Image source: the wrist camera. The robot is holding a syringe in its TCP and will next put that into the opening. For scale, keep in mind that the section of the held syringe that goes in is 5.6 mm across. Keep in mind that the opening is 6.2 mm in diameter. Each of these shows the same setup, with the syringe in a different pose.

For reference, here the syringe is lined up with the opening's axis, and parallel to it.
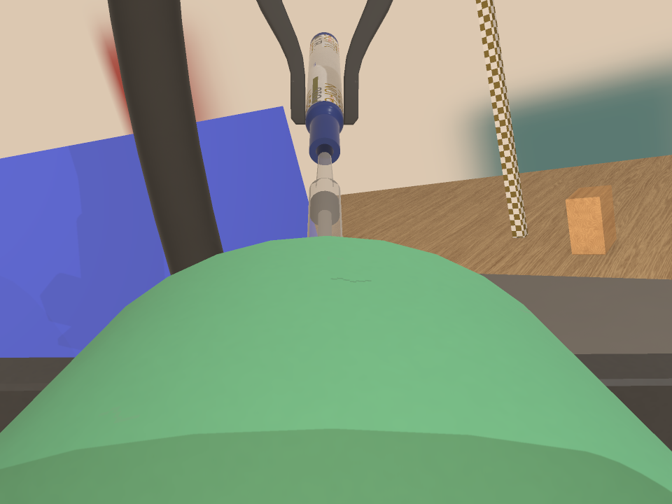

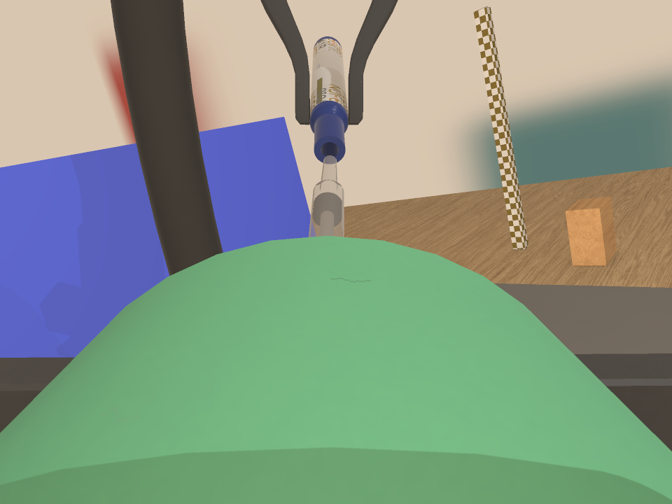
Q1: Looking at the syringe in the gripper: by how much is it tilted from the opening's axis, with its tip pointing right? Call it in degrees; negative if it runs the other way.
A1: 2
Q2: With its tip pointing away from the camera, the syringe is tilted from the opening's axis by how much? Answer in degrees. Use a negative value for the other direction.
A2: 0

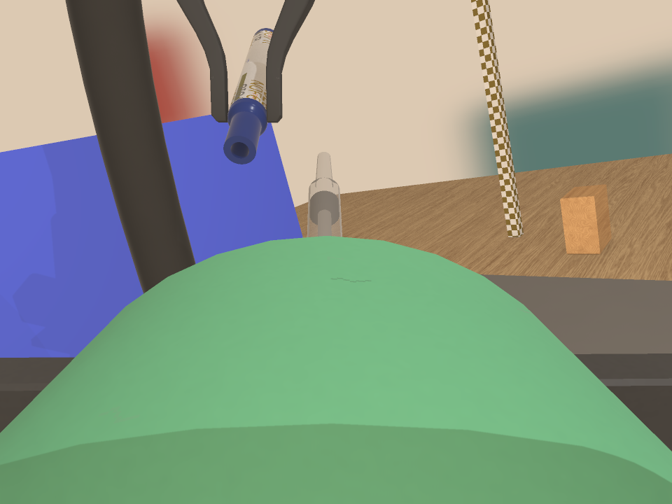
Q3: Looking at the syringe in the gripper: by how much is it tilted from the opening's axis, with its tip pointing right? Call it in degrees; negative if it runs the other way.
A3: 0
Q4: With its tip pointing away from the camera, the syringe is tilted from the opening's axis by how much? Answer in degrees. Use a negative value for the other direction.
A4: 0

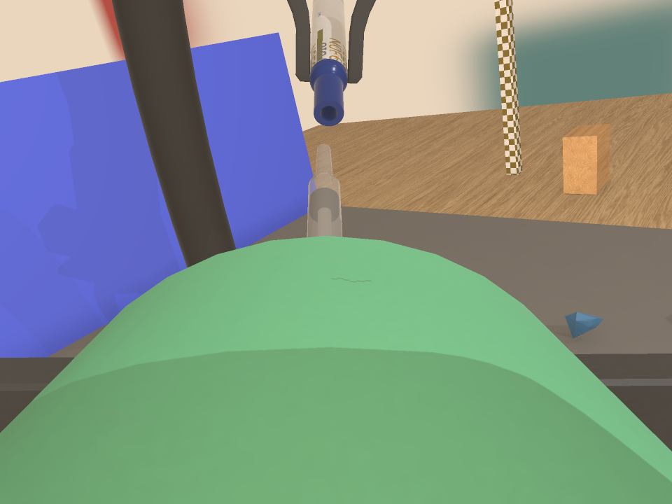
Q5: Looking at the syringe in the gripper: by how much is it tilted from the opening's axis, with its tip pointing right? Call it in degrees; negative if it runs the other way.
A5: -1
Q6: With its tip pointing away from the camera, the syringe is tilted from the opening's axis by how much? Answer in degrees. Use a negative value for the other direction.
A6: 5

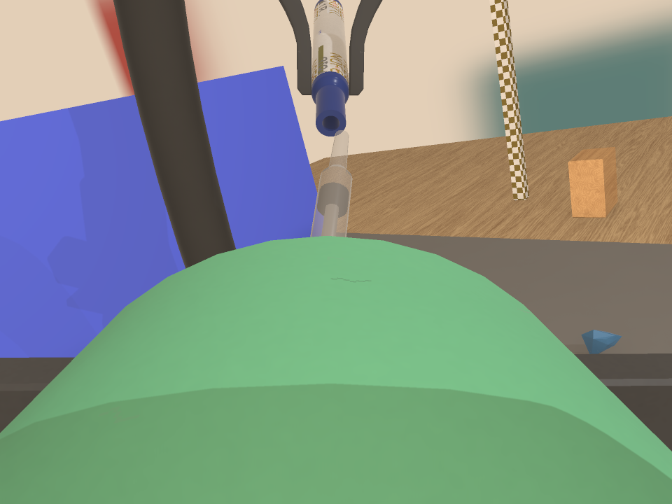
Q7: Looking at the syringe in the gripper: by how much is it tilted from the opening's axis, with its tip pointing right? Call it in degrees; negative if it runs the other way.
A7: 7
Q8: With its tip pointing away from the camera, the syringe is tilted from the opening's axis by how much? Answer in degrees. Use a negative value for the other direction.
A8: -6
